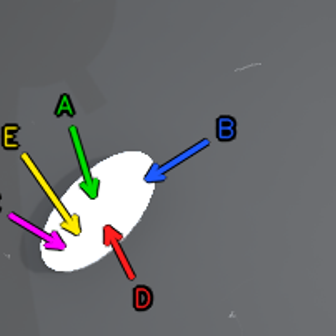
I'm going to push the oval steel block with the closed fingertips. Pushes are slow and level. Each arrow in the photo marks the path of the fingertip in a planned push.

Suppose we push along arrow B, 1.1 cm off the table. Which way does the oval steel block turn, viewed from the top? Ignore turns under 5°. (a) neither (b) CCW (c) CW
a
